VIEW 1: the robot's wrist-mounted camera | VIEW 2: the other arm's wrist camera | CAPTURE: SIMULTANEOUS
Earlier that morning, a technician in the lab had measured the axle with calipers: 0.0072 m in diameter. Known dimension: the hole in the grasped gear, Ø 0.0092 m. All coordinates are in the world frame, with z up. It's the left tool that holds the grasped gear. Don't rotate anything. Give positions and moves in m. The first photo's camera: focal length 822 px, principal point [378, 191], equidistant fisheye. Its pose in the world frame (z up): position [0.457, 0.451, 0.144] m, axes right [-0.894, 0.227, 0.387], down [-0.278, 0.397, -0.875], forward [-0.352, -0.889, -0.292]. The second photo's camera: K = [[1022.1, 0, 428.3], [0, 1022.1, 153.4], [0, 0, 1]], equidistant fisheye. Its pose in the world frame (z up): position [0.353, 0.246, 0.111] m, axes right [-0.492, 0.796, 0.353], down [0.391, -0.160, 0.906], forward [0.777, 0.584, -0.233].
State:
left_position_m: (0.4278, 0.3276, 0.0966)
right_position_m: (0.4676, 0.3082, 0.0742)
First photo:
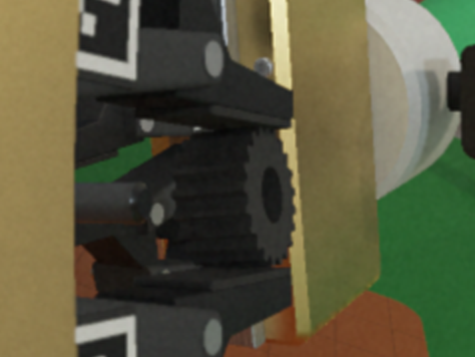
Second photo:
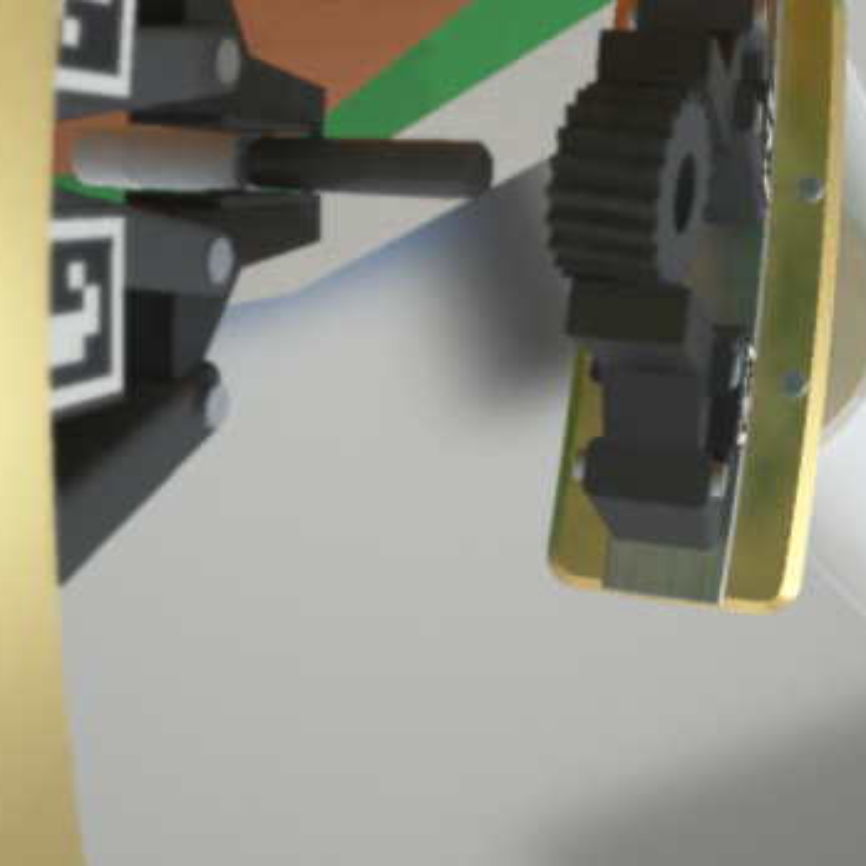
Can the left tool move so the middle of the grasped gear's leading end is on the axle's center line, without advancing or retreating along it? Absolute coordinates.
(0.4270, 0.3267, 0.0960)
